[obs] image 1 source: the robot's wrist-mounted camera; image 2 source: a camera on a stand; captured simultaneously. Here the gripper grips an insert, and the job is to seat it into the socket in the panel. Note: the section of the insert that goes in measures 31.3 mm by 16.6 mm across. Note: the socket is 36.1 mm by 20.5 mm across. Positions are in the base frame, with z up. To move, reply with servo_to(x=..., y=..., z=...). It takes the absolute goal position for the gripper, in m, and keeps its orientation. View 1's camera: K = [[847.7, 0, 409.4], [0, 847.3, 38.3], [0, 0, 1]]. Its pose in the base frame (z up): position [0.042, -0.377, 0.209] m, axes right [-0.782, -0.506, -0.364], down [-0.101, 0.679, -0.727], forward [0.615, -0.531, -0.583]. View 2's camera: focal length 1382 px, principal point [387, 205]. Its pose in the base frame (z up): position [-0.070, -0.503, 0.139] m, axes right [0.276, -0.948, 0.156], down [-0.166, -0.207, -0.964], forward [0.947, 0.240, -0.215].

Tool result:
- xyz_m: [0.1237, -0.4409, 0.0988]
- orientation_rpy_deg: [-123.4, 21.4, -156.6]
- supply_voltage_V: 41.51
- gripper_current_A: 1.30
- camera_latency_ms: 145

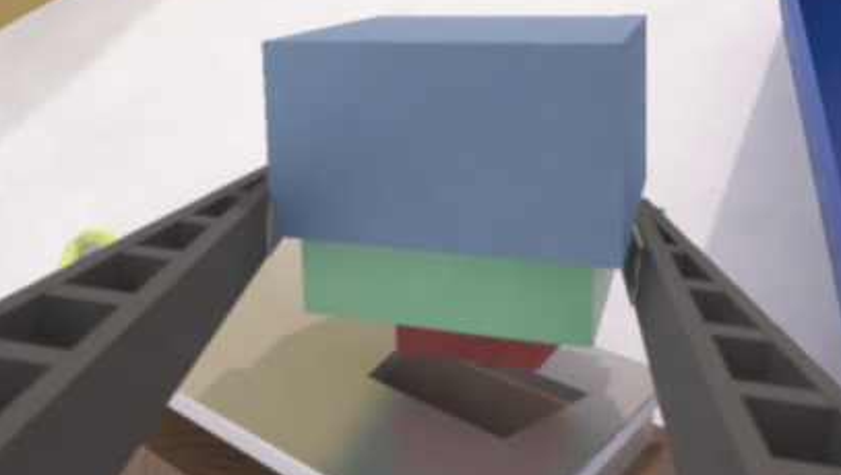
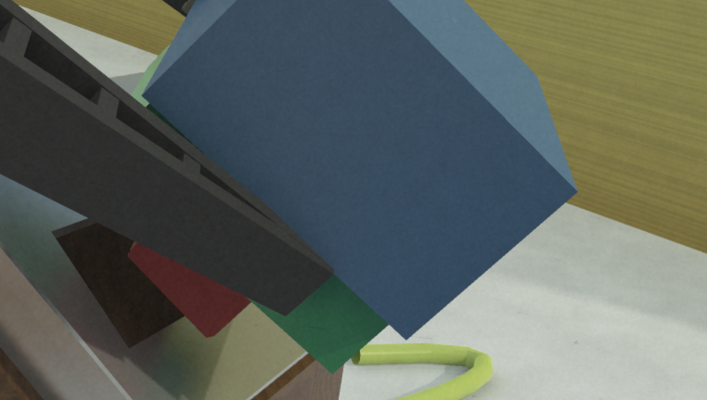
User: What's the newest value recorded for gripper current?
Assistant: 1.30 A
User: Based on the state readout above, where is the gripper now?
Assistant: [0.1237, -0.4409, 0.0988]
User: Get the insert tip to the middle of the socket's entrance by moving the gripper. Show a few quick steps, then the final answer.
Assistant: Now at [0.1237, -0.4409, 0.0988]
Move by [0.0000, 0.0064, -0.0025]
x: 0.1237 + 0.0000 = 0.1237
y: -0.4409 + 0.0064 = -0.4345
z: 0.0988 - 0.0025 = 0.0963
Final answer: servo_to(x=0.1237, y=-0.4345, z=0.0963)
